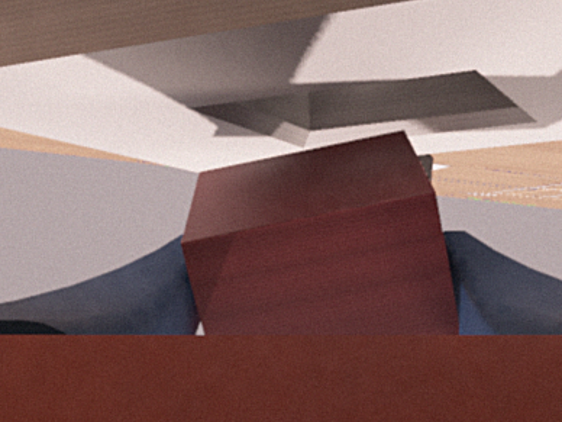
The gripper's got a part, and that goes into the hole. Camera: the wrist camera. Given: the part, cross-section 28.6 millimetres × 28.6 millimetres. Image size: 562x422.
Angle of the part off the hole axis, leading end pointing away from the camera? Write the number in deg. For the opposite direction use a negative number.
-24.5
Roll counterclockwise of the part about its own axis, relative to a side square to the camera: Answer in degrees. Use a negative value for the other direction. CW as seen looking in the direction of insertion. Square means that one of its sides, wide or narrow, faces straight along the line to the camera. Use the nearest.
1.9
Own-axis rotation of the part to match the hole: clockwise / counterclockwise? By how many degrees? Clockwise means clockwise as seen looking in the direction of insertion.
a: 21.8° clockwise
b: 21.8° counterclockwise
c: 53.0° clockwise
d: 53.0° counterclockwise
b
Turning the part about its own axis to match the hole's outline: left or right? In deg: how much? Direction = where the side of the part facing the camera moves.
21.8° left
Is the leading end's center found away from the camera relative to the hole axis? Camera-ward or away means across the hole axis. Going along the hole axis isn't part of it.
no
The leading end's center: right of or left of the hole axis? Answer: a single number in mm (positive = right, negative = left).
-9.2
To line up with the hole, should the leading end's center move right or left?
right
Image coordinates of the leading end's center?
[304, 179]
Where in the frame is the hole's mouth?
[375, 115]
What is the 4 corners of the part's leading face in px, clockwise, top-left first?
[198, 171], [404, 129], [435, 190], [180, 242]
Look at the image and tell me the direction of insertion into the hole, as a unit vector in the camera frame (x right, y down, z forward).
[-0.05, -0.99, 0.11]
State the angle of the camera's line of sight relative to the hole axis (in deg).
78.9
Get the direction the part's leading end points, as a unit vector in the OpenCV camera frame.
[-0.19, -0.93, -0.30]
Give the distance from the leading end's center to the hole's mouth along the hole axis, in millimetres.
8.1
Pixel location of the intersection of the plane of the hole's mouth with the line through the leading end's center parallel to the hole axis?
[301, 115]
